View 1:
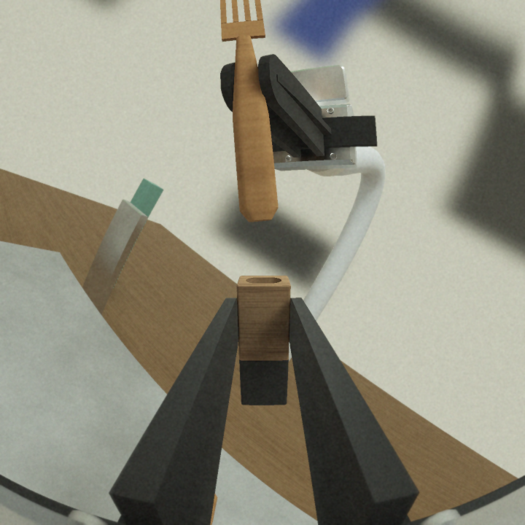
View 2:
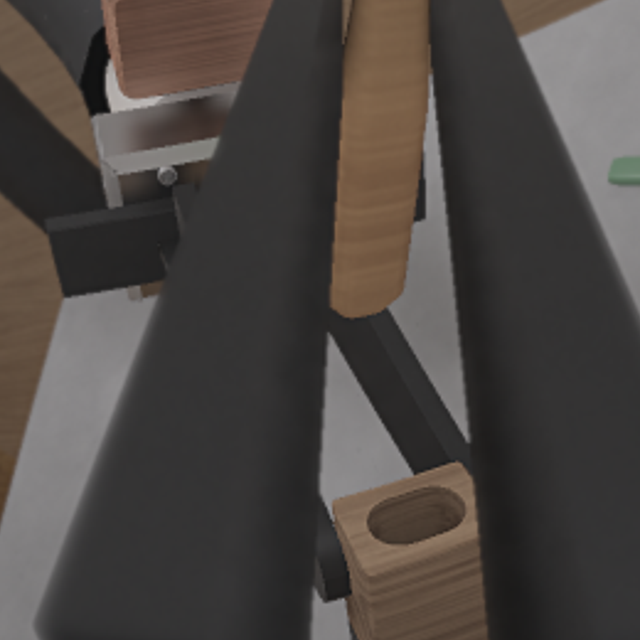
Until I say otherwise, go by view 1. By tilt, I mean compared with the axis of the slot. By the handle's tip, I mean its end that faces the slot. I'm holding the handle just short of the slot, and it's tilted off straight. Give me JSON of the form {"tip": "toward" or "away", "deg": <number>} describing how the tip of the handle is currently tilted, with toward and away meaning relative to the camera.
{"tip": "toward", "deg": 8.8}

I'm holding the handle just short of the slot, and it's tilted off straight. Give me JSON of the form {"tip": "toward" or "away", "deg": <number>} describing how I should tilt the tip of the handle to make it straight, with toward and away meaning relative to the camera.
{"tip": "away", "deg": 8.8}

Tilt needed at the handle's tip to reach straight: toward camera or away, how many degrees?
Away, 8.8°

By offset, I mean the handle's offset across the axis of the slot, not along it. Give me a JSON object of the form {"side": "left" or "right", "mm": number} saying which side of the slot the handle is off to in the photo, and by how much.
{"side": "left", "mm": 1.4}

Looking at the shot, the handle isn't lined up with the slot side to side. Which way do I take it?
Right

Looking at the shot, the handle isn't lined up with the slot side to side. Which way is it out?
Left

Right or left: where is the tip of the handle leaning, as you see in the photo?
right

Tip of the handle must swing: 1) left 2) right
1

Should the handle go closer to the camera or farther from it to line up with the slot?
Farther

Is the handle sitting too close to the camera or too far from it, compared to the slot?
Too close
